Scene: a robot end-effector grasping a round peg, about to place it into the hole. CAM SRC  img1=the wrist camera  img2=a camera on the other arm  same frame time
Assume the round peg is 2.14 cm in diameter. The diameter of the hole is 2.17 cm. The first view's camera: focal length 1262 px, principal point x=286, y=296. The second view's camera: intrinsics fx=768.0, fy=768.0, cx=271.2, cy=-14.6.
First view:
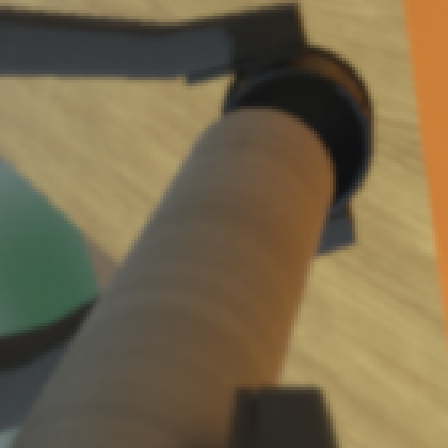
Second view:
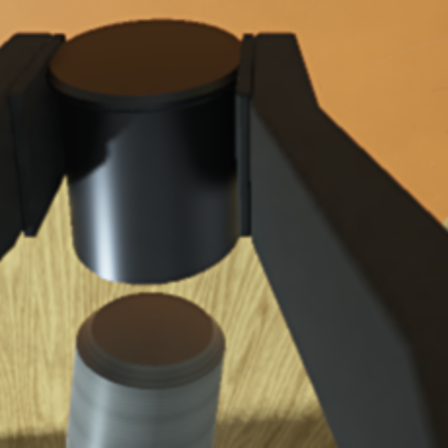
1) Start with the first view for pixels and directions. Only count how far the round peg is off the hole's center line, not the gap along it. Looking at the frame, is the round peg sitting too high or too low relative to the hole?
Too low
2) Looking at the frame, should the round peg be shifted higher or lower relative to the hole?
Higher
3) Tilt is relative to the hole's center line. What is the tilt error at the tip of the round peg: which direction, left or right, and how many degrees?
Right, 7°
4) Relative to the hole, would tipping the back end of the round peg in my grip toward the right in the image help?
Yes
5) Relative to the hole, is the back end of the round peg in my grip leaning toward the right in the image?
No
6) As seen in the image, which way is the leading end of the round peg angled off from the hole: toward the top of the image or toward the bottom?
top
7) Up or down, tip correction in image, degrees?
Down 9°
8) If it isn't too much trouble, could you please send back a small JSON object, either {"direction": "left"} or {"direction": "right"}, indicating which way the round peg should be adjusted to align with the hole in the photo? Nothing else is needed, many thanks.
{"direction": "right"}
